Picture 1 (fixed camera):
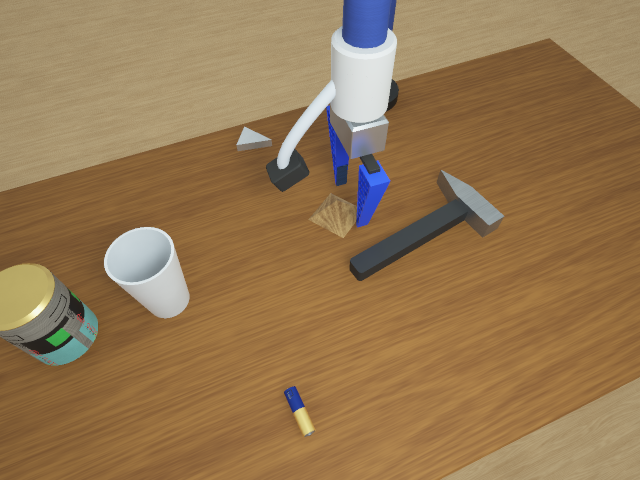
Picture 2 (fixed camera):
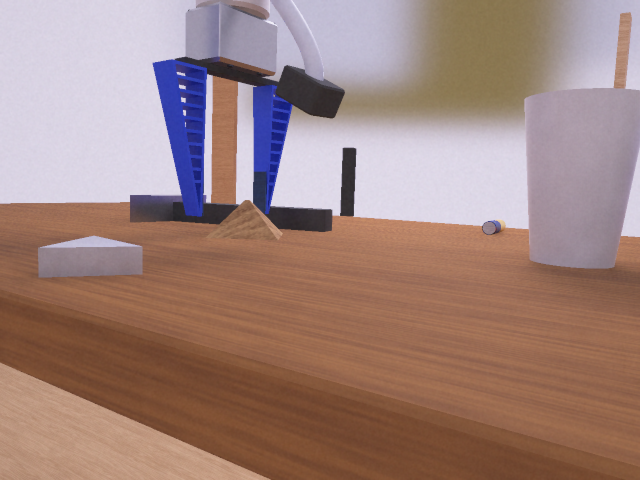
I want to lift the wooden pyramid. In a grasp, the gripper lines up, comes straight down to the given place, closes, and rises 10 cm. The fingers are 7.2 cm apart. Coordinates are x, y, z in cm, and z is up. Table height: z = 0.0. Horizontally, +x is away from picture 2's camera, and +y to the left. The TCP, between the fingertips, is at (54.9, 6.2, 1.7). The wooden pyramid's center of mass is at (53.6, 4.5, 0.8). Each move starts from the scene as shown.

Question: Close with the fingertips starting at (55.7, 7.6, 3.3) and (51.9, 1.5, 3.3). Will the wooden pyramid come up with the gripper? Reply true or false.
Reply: false

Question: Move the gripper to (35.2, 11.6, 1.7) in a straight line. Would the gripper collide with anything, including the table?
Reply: Yes
